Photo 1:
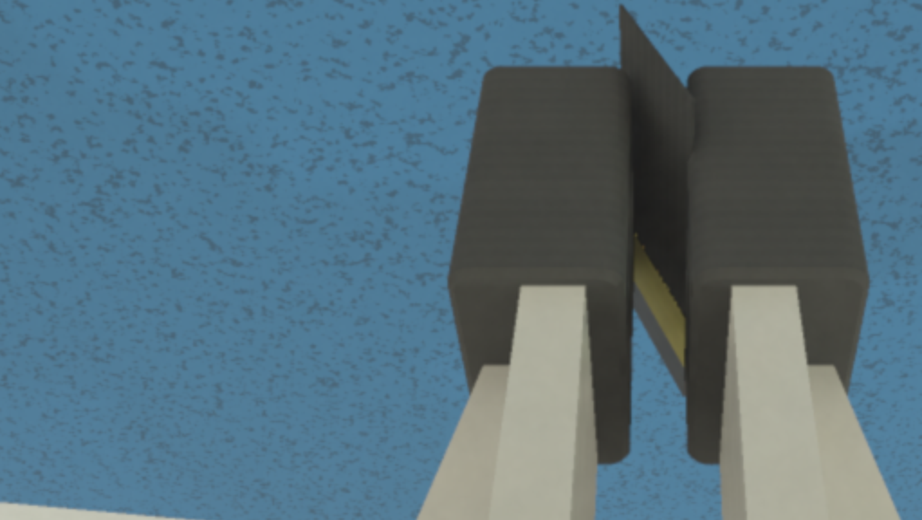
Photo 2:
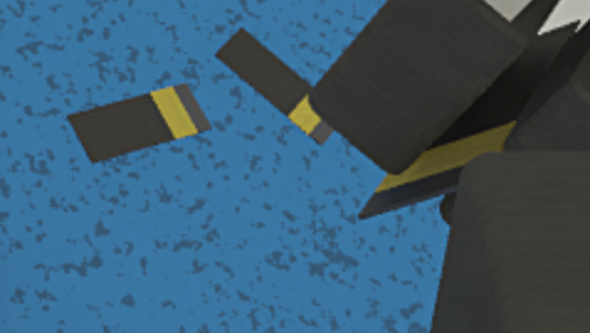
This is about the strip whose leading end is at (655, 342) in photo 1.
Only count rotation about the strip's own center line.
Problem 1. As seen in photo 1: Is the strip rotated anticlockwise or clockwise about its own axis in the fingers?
Anticlockwise
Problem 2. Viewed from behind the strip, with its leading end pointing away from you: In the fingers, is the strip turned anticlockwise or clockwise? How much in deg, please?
Anticlockwise, 24.4°
